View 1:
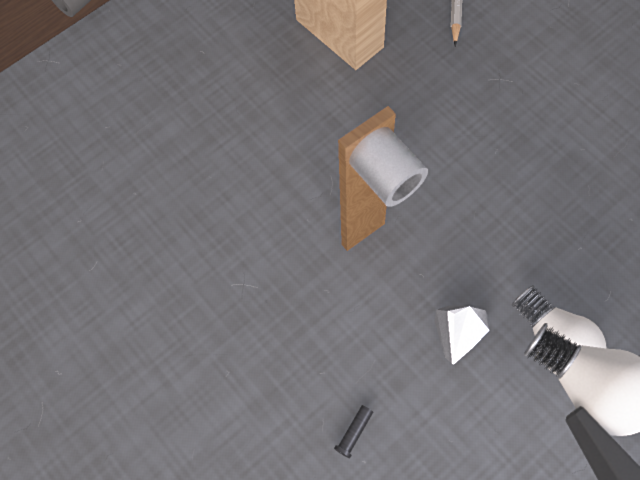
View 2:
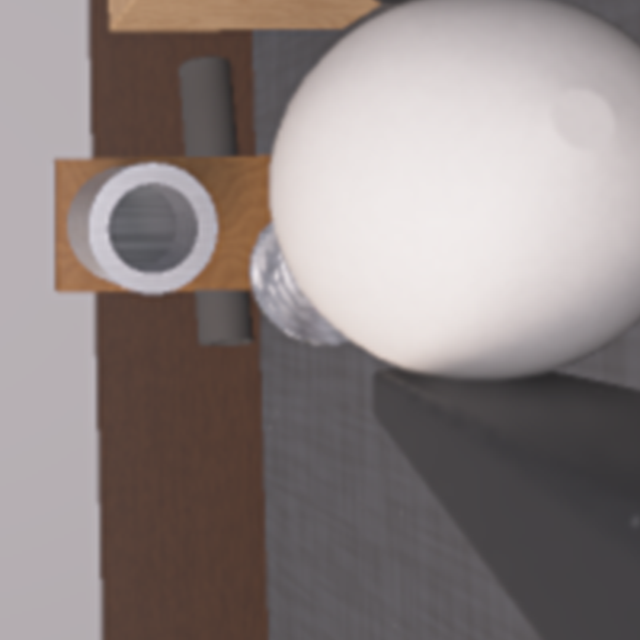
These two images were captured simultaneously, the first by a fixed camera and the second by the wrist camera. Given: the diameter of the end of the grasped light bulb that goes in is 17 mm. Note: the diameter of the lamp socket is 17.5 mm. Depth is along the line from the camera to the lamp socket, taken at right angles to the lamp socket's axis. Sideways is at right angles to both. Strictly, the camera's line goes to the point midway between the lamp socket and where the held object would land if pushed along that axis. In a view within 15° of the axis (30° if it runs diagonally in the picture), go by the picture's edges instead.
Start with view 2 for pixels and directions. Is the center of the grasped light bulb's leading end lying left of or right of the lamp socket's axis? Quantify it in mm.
0.1 mm left
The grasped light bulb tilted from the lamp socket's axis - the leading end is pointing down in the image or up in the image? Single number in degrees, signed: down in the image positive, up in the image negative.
+16
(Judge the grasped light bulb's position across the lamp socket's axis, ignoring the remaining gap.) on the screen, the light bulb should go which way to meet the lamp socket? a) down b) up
b
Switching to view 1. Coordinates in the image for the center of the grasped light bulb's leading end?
(534, 338)
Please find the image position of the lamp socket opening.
(407, 187)
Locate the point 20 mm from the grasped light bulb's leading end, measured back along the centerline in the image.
(576, 366)
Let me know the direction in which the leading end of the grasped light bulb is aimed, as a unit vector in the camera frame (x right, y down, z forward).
[-0.80, -0.54, 0.24]
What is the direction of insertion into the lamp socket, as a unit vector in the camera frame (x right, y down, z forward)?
[-0.60, -0.73, 0.33]
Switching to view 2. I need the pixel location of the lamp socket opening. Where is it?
(153, 228)
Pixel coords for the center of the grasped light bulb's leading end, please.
(316, 276)
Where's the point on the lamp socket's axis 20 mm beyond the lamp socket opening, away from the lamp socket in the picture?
(179, 231)
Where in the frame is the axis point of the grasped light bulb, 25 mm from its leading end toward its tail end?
(409, 222)
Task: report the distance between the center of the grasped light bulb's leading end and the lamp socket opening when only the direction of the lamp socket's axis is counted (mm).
86.5
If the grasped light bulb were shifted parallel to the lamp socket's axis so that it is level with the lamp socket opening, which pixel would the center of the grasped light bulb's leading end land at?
(152, 245)
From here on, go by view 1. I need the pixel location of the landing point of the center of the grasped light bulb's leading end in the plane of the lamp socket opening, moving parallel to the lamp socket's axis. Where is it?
(401, 191)
